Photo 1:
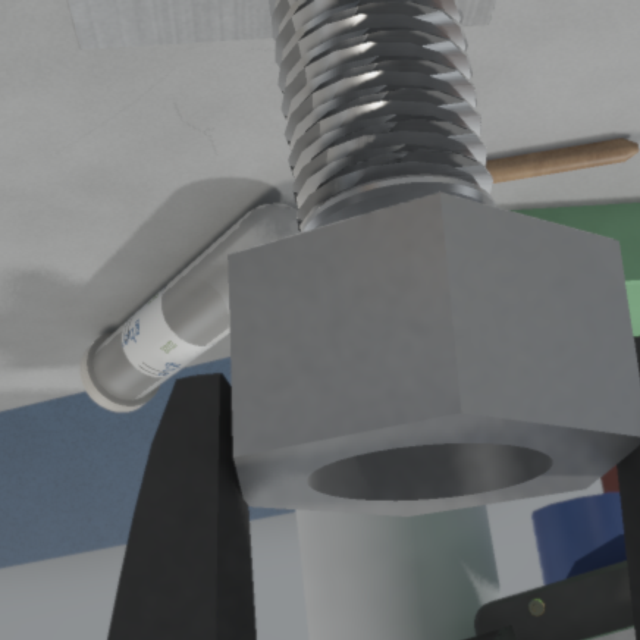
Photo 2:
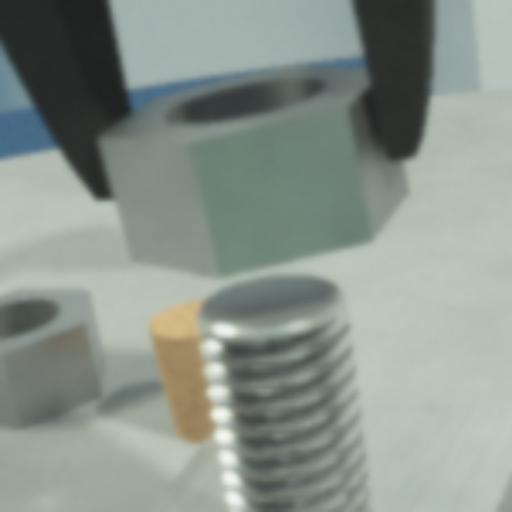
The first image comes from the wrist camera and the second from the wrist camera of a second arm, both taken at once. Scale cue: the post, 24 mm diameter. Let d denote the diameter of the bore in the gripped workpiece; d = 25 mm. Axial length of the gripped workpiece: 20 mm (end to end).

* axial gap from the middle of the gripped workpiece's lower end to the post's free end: 9.7 mm
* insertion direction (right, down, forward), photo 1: [-0.13, -0.95, 0.29]
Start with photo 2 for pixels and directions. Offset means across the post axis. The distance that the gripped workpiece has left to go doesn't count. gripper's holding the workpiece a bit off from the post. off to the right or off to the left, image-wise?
to the right
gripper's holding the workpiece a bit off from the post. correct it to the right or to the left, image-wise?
to the left
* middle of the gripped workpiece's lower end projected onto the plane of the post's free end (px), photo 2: (280, 284)
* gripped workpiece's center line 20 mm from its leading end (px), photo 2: (244, 102)
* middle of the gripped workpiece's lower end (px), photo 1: (413, 290)
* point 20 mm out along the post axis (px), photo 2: (251, 176)
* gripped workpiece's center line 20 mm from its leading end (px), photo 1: (428, 471)
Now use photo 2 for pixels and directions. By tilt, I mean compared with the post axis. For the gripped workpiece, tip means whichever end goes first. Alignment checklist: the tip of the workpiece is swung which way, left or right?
right
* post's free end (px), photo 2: (270, 300)
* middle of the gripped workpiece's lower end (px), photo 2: (272, 226)
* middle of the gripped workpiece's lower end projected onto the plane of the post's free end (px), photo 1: (400, 210)
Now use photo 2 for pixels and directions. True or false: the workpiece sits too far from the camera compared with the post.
True
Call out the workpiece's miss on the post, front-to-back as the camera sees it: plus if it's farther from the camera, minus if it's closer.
+6.3 mm
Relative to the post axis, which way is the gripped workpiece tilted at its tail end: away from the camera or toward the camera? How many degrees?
away, 1°
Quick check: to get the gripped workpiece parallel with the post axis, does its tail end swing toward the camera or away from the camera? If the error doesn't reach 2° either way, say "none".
none
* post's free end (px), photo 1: (399, 236)
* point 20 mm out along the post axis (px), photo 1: (425, 399)
